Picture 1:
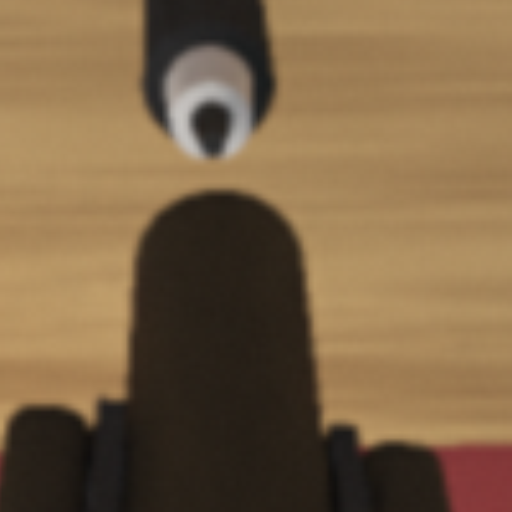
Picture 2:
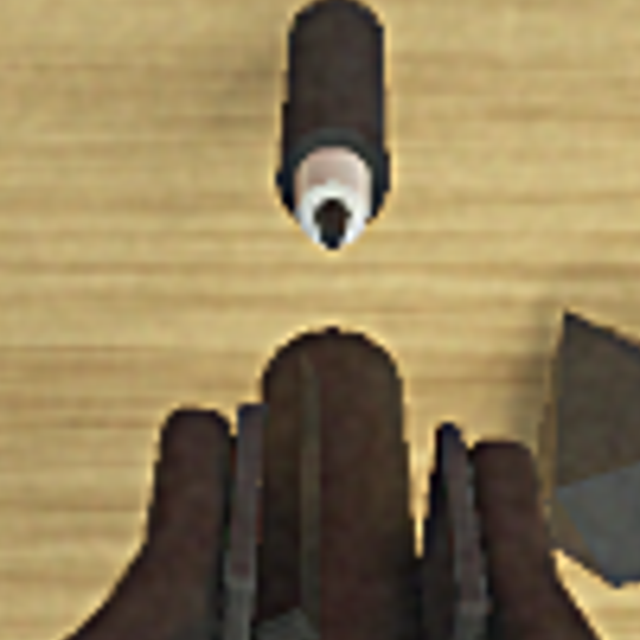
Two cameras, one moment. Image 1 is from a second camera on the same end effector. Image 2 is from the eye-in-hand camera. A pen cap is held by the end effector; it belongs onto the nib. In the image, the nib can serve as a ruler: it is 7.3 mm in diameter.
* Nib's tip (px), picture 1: [212, 145]
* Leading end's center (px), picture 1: [219, 267]
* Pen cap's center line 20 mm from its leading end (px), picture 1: [222, 395]
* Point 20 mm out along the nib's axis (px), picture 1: [218, 236]
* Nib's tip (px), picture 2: [331, 238]
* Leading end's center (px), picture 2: [331, 392]
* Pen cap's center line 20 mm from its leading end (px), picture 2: [332, 511]
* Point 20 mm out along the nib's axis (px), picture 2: [330, 326]
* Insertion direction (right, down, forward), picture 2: [0.01, -0.38, 0.93]
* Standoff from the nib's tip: 29.7 mm
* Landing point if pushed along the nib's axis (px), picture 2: [333, 253]
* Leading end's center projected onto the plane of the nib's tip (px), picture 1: [210, 127]
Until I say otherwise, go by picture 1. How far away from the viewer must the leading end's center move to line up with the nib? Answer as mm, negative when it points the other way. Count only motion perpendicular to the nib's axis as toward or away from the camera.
1.5
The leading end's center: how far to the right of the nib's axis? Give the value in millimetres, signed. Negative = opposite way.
-0.1
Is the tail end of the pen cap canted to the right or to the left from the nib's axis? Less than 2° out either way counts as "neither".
neither
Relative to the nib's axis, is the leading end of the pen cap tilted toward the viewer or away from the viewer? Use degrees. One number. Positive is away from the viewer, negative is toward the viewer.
-0.5
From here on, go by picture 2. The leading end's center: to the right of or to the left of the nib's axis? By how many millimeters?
0.2 mm right
